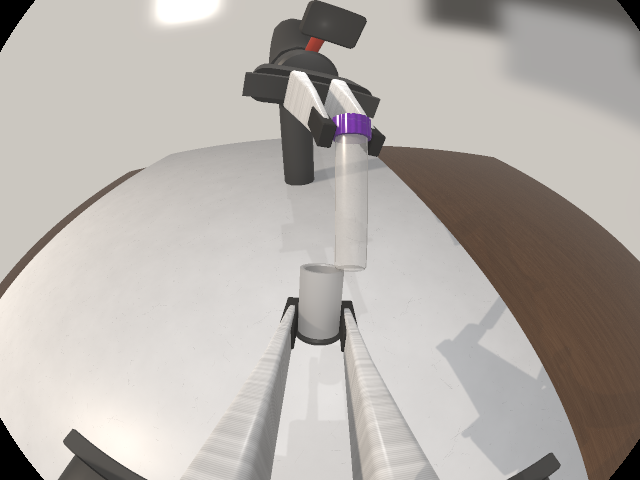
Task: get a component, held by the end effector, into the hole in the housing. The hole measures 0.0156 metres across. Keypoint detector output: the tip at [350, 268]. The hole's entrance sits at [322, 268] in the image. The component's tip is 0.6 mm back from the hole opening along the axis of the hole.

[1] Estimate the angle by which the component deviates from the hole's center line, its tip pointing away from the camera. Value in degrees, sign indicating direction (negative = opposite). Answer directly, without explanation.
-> 1

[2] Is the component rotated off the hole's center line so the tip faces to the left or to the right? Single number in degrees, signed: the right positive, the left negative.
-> 3

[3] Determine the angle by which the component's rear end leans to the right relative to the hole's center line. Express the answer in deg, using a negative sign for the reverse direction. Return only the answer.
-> -3

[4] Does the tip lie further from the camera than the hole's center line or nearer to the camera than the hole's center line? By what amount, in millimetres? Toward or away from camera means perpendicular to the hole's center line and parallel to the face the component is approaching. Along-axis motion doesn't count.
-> 1.1 mm further

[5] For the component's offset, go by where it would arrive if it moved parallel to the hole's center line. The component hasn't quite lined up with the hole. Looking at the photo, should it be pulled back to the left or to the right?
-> It should be pulled back to the left.
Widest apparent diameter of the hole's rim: 35 px
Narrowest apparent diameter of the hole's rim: 8 px
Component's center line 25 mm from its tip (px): [351, 212]
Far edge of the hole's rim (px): [323, 264]
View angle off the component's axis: 76°
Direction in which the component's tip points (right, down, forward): [-0.01, 0.99, 0.11]
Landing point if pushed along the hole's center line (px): [350, 269]
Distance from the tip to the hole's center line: 12.6 mm
